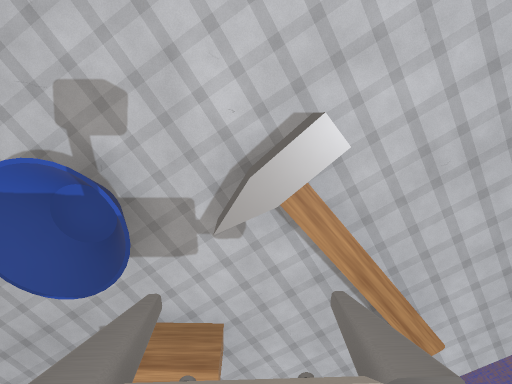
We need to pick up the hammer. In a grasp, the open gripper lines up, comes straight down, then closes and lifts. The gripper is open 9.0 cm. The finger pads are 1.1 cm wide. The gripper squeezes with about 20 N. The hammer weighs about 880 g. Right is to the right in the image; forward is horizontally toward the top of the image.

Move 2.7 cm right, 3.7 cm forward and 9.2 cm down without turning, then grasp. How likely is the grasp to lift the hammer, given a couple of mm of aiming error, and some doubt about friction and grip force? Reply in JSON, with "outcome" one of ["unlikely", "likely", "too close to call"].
{"outcome": "too close to call"}

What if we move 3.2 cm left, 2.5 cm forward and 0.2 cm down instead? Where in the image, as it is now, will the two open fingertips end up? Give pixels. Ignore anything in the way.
(91, 259) and (272, 257)

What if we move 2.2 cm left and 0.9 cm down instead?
(127, 290) and (287, 288)
